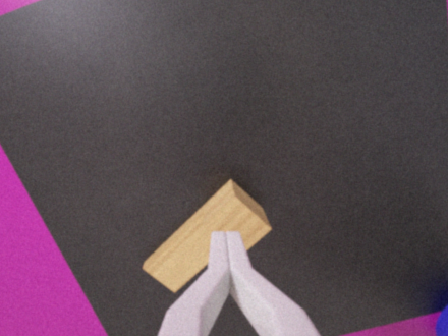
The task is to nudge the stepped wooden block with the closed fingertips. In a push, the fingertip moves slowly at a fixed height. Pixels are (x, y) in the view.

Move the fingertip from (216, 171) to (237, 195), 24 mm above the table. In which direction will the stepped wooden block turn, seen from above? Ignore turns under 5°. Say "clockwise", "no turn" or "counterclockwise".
clockwise
